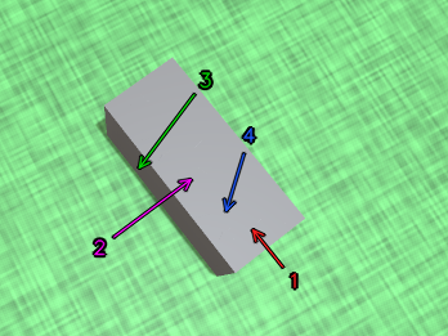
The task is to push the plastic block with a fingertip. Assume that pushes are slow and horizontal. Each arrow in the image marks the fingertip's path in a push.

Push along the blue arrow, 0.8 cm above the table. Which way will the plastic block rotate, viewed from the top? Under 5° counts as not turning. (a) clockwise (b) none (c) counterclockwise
a
